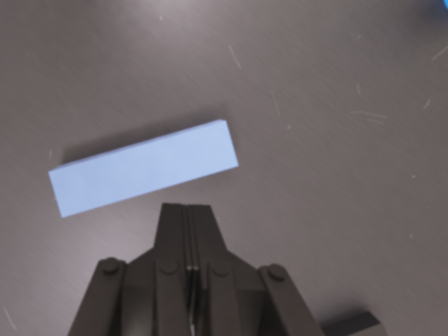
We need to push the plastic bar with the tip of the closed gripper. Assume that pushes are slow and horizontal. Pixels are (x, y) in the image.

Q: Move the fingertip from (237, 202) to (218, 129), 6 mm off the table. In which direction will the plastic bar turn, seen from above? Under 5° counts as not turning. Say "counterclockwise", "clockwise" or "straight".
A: counterclockwise
